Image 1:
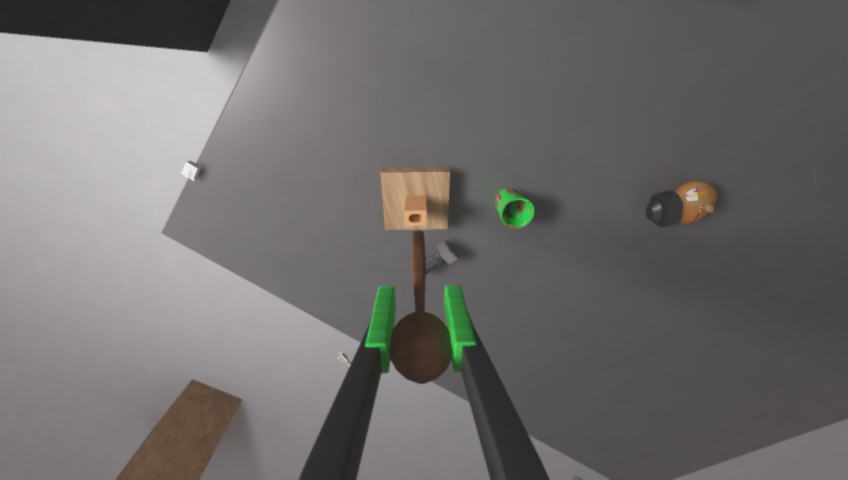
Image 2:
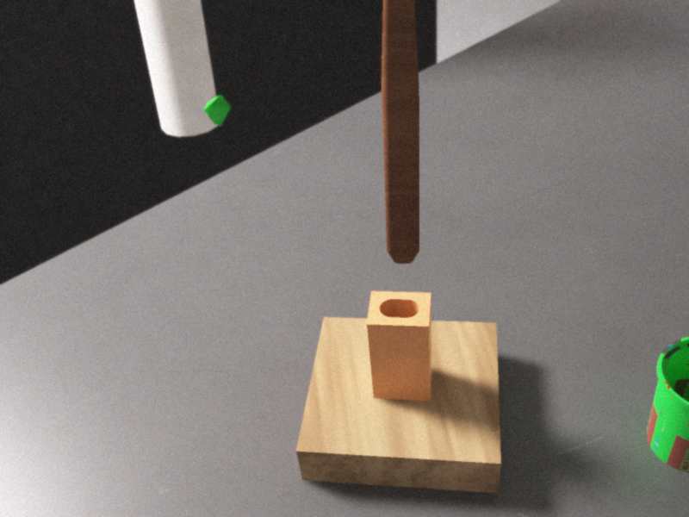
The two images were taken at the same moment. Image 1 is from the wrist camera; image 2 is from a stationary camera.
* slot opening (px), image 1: (415, 218)
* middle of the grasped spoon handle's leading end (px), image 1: (418, 232)
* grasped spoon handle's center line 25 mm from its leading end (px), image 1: (418, 243)
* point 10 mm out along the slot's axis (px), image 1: (415, 223)
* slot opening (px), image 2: (399, 308)
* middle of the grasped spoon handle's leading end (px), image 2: (403, 260)
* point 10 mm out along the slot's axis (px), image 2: (398, 286)
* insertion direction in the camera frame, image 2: [0.08, 0.75, 0.65]
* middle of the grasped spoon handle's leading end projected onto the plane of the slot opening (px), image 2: (405, 312)
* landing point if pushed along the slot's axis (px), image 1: (417, 220)

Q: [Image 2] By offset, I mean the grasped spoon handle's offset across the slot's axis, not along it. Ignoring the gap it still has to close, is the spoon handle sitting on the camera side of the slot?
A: Yes

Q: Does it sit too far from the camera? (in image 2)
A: No.

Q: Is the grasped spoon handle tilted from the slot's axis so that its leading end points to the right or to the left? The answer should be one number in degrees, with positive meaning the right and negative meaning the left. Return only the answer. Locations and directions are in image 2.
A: -1

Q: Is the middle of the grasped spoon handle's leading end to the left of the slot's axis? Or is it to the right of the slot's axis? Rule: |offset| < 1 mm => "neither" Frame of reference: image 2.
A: right

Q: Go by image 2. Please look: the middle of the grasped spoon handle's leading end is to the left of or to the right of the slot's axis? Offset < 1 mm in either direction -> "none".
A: right

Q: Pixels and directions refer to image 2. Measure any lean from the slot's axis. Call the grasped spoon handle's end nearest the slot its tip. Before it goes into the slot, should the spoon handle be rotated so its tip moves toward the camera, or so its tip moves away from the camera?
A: It should be rotated so its tip moves away from the camera.

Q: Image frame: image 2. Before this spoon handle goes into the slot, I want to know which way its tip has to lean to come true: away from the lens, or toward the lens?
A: Away from the lens

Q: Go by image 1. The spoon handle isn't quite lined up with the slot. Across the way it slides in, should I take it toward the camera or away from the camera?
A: toward

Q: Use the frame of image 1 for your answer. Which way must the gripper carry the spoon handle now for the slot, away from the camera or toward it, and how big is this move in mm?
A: Toward the camera, 2 mm.
